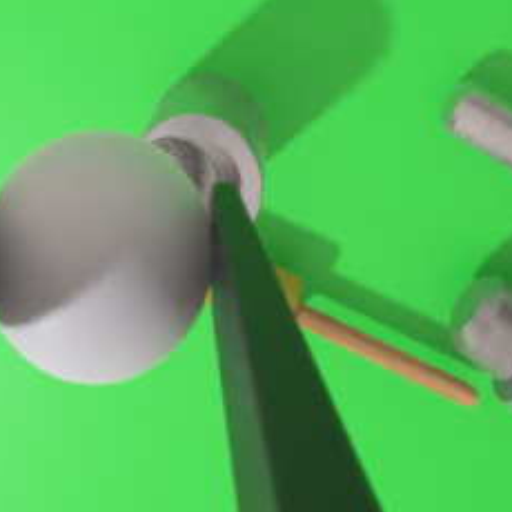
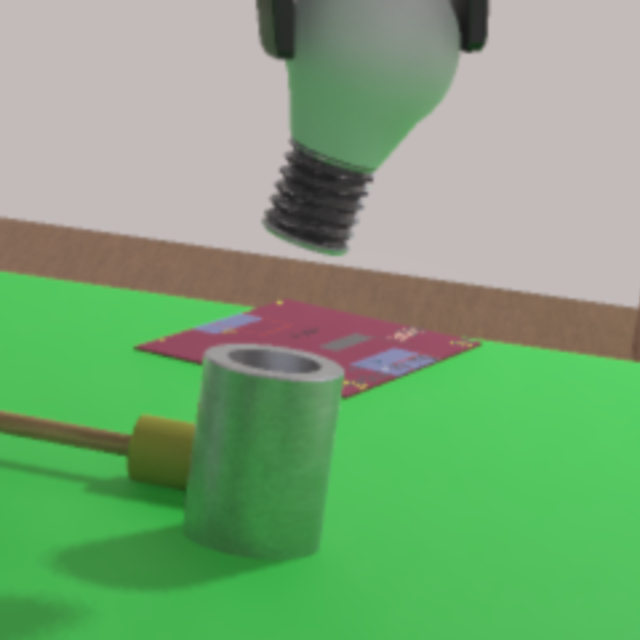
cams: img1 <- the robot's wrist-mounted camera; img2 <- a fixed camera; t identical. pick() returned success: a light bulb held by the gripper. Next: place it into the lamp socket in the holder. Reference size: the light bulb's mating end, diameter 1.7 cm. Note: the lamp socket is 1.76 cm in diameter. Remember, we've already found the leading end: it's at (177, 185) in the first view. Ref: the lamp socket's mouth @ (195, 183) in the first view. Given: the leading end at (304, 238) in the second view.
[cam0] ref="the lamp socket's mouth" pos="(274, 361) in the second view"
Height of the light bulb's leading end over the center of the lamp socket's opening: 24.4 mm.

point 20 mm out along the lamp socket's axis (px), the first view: (184, 222)
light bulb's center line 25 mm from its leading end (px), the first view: (126, 227)
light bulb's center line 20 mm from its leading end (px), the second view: (341, 133)
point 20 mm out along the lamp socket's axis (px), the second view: (289, 253)
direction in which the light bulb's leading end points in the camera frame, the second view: [-0.33, 0.89, 0.33]
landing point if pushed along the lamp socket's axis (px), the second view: (286, 371)
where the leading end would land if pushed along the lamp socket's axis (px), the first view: (191, 141)
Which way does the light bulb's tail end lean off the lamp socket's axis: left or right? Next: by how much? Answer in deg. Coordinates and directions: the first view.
left, 12 degrees
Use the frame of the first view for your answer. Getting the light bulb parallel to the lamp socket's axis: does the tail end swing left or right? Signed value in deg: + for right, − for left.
12
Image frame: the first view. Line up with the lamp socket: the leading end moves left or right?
right
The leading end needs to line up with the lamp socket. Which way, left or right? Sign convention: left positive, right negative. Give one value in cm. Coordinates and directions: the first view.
-0.3
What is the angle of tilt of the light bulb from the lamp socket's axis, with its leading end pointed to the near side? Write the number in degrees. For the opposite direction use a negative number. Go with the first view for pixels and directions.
-1
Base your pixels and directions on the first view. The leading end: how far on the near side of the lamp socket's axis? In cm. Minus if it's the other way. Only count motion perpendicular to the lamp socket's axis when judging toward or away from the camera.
0.7
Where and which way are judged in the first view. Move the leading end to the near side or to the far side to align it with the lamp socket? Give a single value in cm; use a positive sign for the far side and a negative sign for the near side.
0.7
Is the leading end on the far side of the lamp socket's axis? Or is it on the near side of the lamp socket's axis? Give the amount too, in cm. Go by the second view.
near side, 0.7 cm
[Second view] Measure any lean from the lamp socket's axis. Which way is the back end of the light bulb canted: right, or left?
It's canted right.
